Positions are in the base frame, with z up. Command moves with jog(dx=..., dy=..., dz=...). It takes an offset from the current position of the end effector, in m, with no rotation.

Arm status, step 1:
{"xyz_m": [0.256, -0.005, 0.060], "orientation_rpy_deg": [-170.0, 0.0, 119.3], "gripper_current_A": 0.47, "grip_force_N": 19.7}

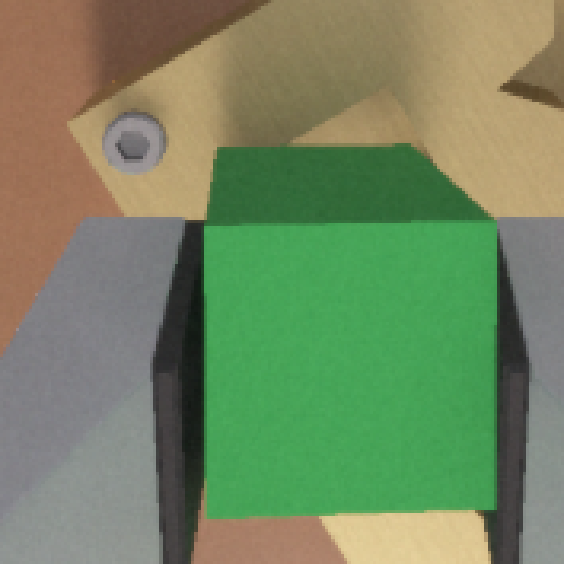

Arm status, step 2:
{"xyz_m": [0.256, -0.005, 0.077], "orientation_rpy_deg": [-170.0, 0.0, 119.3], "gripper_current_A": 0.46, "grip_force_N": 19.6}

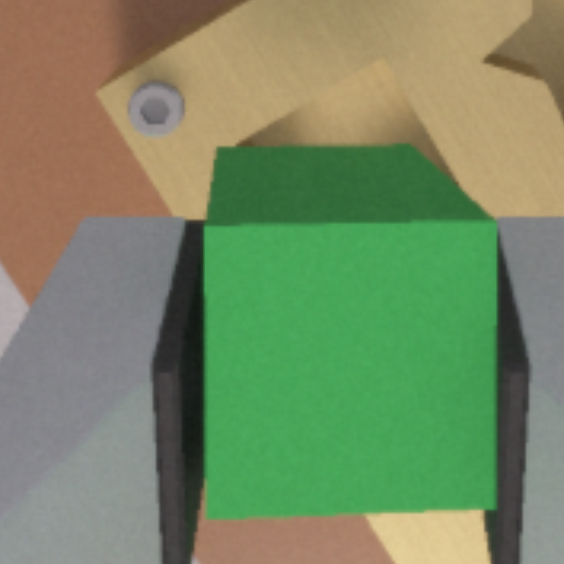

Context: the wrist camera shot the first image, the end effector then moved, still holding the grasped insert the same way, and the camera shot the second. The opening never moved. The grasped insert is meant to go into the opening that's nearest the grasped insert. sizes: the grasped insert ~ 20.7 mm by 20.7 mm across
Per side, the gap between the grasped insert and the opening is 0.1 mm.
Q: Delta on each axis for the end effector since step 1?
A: [0.000, 0.000, 0.017]
